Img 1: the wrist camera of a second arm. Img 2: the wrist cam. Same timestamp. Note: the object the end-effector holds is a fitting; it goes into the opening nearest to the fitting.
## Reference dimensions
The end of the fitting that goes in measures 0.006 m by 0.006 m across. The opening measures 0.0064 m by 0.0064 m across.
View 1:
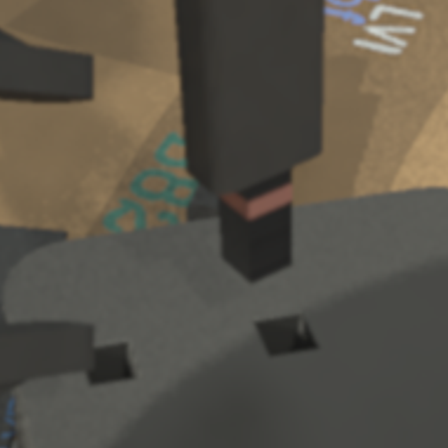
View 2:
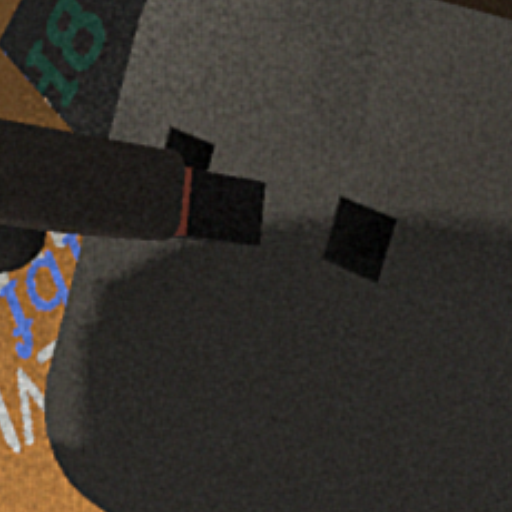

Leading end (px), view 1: (256, 263)
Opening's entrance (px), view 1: (285, 333)
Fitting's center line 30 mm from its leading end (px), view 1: (250, 38)
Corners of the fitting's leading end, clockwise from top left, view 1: (221, 259), (262, 241), (292, 266), (250, 285)
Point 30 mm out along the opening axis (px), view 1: (311, 142)
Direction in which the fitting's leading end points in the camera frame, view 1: [0.14, 0.80, 0.58]
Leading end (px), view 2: (239, 213)
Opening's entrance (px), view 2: (358, 238)
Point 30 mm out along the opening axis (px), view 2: (137, 238)
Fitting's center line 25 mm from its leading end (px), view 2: (35, 179)
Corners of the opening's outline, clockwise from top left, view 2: (340, 196), (395, 219), (376, 282), (322, 257)
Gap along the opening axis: 12 mm
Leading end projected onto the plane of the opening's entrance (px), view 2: (322, 214)
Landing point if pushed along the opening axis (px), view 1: (249, 334)
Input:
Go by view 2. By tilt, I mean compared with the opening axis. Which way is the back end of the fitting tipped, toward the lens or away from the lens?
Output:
Away from the lens
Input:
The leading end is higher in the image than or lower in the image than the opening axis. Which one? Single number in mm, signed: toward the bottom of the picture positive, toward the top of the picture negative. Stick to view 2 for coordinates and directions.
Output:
-2
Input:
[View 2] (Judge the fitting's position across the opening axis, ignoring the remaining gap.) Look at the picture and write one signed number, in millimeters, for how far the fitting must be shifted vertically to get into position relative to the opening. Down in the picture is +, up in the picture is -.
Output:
+2 mm
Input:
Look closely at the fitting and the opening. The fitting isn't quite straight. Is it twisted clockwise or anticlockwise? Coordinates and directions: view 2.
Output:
anticlockwise
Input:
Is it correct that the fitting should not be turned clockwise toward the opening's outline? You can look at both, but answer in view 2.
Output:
No
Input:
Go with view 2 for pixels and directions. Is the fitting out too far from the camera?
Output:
Yes
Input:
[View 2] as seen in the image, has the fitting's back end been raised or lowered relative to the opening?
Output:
it's been raised.
